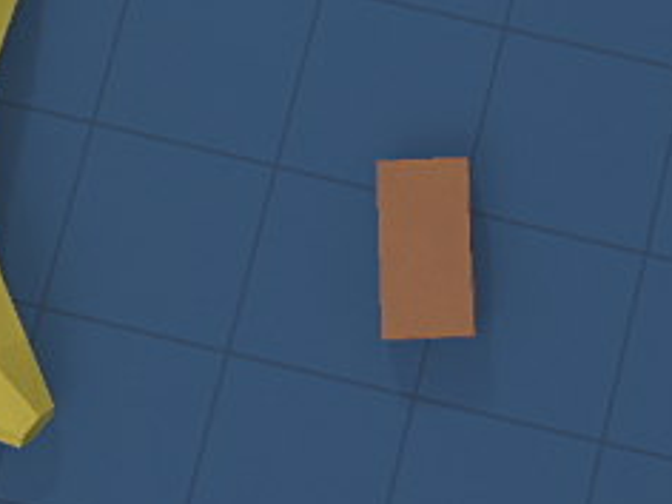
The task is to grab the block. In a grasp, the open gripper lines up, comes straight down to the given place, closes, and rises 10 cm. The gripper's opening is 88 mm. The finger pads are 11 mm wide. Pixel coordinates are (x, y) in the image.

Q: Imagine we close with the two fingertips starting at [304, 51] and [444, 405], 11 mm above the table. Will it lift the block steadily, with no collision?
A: No.
